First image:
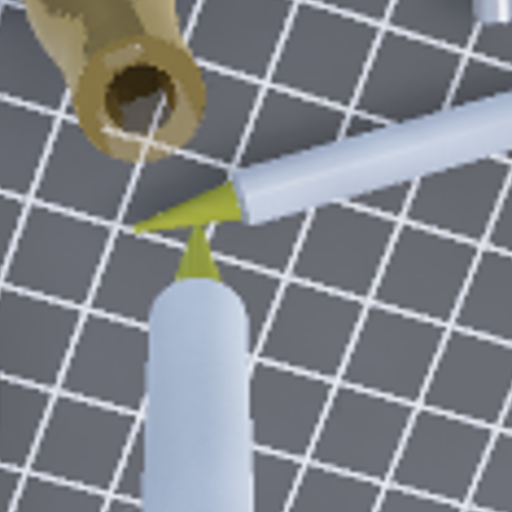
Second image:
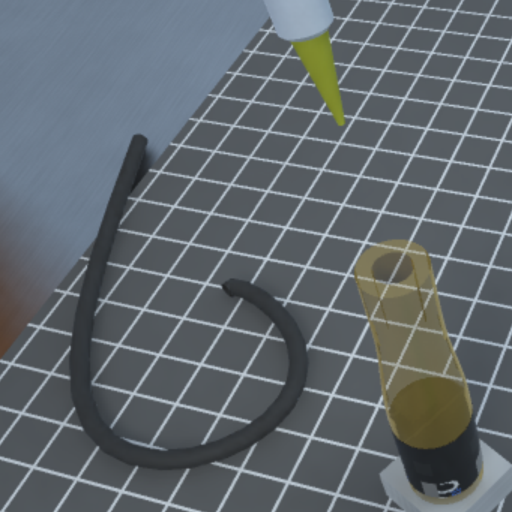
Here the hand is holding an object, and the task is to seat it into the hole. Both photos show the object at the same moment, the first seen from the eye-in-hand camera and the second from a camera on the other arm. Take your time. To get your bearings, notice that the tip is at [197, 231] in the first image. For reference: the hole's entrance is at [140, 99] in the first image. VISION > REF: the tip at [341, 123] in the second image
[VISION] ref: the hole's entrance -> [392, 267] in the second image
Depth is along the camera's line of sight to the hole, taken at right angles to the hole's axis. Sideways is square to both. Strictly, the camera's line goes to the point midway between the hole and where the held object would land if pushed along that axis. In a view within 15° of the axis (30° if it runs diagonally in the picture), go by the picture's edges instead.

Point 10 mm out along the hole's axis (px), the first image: [151, 126]
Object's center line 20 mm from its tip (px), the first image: [197, 331]
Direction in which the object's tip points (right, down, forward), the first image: [0.00, -0.36, 0.93]
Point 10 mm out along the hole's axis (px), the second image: [383, 233]
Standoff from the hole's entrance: 38.4 mm
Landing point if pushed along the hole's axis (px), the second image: [382, 272]
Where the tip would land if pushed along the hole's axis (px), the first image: [150, 114]
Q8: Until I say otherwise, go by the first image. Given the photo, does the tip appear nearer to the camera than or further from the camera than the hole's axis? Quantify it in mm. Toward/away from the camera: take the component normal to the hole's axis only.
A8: 2.1 mm further
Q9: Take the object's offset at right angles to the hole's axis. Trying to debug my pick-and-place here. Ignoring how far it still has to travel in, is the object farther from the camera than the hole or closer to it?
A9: Farther
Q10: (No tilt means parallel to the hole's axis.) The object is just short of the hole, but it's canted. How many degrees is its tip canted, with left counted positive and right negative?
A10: -10°
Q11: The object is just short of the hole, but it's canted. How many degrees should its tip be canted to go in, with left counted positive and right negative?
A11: +10°
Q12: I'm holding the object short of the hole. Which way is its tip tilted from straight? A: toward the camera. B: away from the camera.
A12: A
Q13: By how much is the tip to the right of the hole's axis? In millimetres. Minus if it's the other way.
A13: 0.4
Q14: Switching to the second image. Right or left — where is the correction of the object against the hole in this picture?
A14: Right
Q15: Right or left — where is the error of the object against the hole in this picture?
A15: Left
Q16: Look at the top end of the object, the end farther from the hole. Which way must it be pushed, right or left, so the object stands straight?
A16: Right
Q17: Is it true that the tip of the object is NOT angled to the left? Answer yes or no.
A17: yes
